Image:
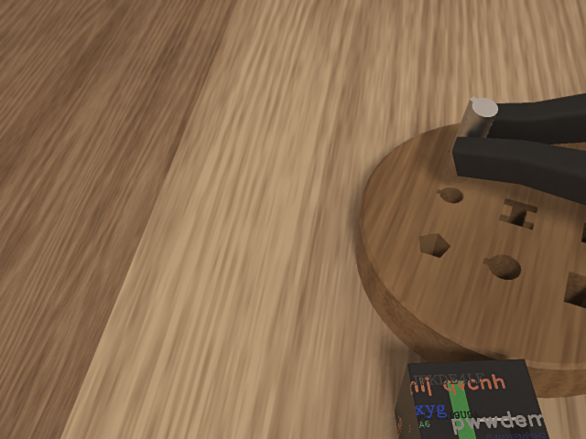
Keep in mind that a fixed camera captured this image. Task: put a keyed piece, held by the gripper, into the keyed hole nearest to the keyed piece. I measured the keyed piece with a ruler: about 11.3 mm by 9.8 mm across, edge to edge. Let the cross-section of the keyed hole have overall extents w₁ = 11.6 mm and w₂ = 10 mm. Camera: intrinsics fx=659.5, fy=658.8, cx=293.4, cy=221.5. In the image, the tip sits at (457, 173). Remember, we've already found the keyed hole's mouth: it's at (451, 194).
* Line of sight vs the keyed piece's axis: 39 degrees
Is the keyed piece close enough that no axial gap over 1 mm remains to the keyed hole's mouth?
No
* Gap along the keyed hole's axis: 12.8 mm
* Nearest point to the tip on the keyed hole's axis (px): (457, 173)
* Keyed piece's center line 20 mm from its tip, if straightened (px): (466, 138)
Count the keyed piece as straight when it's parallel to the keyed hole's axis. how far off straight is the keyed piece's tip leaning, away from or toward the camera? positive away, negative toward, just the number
+8°
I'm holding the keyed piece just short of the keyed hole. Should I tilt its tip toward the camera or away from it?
Toward the camera.
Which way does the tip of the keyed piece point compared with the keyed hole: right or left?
Left
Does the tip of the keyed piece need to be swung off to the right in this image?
Yes.
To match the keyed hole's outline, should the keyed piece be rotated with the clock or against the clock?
against
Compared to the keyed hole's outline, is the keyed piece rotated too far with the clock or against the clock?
with
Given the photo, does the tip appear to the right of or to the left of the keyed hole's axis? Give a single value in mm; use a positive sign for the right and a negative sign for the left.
0.0
